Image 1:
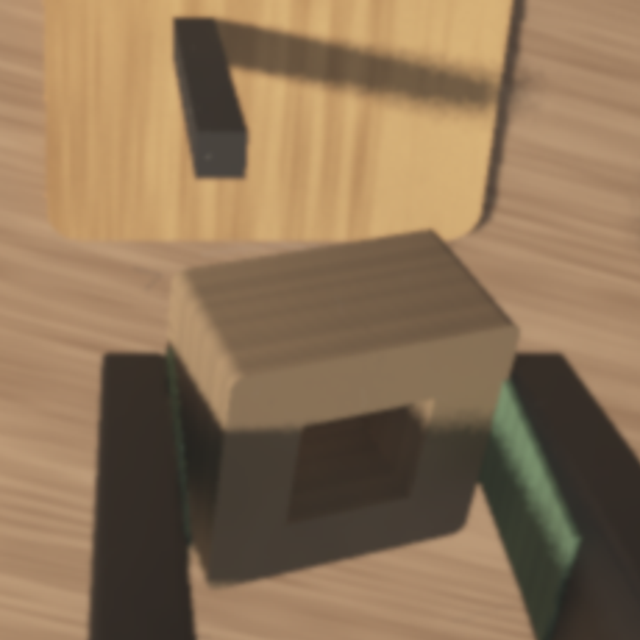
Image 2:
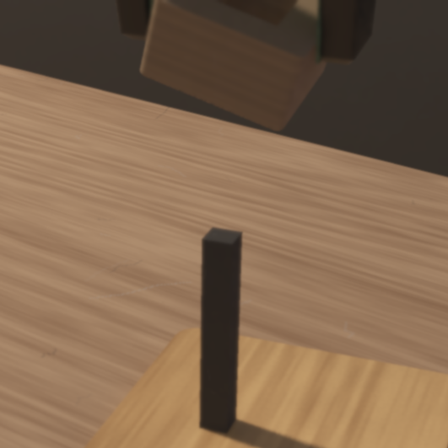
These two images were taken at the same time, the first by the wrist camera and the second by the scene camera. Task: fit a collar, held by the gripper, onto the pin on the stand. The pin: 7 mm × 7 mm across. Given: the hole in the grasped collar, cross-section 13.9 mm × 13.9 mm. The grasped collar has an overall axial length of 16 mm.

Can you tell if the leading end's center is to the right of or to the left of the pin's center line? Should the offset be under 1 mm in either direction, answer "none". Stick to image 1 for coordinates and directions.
Right
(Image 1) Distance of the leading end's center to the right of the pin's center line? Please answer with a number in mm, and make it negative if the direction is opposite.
2.2
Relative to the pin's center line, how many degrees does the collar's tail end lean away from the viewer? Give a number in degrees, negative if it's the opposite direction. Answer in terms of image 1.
13
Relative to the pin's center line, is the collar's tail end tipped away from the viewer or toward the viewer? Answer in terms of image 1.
Away
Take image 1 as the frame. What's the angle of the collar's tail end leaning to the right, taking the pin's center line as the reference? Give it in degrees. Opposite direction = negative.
13
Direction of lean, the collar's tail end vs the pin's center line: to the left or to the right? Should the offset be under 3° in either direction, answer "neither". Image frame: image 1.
Right
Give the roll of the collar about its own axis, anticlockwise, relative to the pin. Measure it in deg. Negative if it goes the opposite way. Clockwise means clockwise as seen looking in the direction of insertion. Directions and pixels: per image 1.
0
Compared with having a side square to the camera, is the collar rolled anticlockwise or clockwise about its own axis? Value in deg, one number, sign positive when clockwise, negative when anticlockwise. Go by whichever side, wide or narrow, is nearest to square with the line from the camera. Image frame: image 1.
29
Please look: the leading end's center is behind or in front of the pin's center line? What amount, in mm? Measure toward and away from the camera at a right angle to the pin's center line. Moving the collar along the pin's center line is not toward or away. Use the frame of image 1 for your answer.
7.0 mm behind
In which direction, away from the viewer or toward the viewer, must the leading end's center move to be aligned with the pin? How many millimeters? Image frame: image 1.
7.0 mm toward
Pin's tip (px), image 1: (221, 155)
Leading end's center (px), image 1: (292, 354)
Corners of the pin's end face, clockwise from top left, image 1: (196, 132), (249, 132), (246, 179), (194, 179)
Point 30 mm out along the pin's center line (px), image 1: (248, 266)
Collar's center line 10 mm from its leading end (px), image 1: (332, 420)
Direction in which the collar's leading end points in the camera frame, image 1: [-0.28, -0.54, 0.80]
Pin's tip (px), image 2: (222, 235)
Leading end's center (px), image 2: (235, 71)
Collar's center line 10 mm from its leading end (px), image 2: (247, 26)
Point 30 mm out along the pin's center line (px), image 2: (225, 102)
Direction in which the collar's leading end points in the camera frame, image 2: [-0.24, 0.72, 0.65]
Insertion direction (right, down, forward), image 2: [-0.03, 0.88, 0.47]
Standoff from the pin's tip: 38.6 mm
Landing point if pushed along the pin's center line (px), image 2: (230, 249)
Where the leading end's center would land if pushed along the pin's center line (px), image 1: (249, 196)
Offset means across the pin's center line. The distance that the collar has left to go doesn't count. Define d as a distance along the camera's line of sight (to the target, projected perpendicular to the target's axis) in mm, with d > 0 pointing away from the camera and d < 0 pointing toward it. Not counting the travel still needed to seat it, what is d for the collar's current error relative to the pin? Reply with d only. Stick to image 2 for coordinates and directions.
-7.1
